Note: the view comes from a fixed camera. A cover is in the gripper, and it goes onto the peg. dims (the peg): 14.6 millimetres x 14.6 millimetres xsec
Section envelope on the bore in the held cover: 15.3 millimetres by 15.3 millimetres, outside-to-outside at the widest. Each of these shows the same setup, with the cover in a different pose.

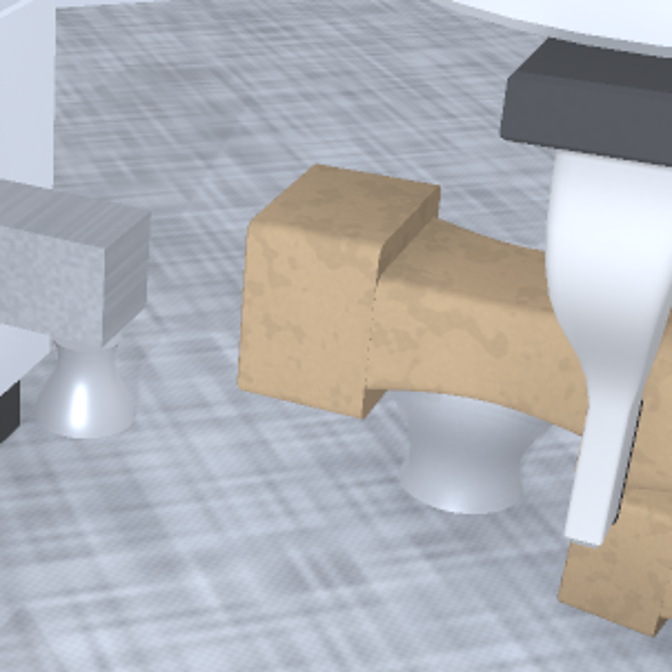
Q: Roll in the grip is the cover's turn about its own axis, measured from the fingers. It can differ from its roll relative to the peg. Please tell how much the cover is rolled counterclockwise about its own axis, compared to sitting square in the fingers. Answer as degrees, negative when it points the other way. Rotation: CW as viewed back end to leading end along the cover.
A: 0.0
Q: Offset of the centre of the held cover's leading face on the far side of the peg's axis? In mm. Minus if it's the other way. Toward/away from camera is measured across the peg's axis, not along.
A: -3.8
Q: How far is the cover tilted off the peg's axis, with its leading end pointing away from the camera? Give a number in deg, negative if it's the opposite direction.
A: 2.0
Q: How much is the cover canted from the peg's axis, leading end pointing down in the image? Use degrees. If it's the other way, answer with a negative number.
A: 0.6

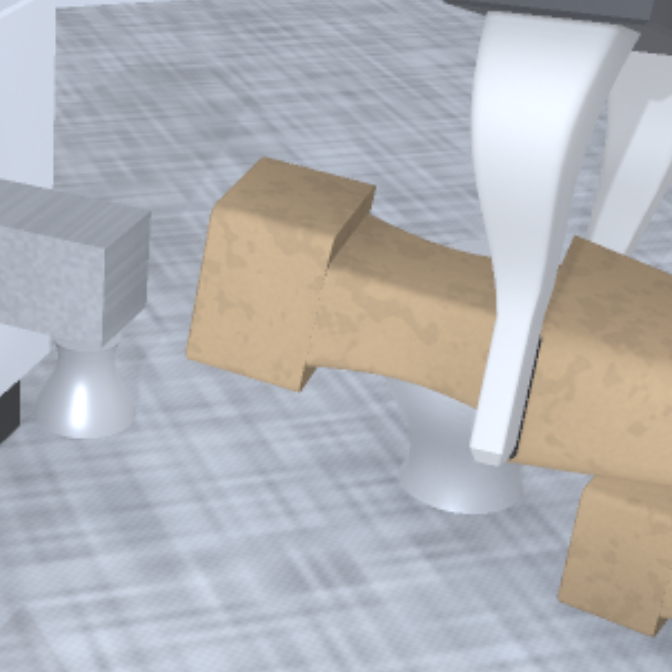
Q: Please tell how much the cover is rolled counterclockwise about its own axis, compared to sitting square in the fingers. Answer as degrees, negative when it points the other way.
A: 15.8
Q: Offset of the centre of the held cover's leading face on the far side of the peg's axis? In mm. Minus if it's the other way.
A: 12.6
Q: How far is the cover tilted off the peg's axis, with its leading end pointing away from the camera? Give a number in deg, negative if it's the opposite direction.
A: -5.6
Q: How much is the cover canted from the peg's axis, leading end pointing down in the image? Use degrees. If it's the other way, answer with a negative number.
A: -3.2
